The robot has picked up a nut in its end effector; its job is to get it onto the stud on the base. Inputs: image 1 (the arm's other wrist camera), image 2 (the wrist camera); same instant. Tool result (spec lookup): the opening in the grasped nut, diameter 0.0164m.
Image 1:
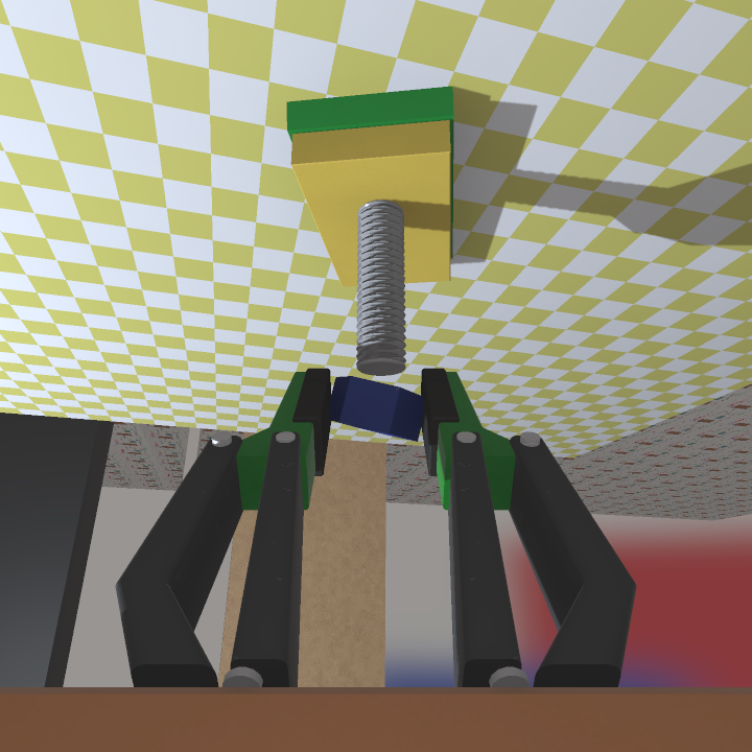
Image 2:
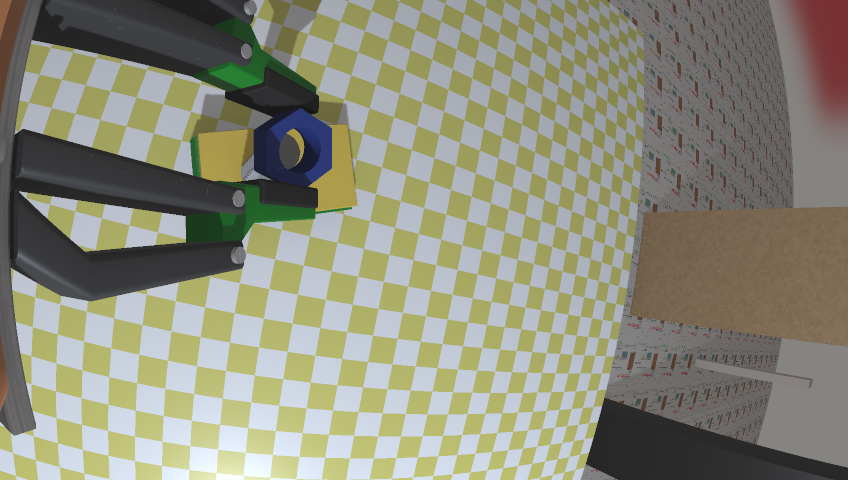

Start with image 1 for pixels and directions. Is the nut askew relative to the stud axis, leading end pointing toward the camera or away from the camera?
toward

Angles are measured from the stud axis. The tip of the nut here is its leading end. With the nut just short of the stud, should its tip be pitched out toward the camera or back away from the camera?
Back away from the camera

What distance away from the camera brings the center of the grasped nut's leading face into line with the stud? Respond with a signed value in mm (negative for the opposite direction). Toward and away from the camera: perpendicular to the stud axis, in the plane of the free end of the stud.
0

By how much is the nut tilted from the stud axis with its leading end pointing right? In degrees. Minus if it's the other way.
14
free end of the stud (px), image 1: [381, 369]
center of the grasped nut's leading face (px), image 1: [381, 387]
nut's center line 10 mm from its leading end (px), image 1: [373, 418]
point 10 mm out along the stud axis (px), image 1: [381, 400]
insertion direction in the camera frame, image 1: [0.00, -0.96, 0.29]
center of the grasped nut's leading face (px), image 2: [285, 148]
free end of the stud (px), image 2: [281, 151]
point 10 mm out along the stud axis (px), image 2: [288, 146]
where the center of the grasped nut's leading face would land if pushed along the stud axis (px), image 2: [281, 151]
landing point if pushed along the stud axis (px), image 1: [381, 369]

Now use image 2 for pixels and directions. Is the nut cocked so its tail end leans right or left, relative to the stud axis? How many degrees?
right, 10°
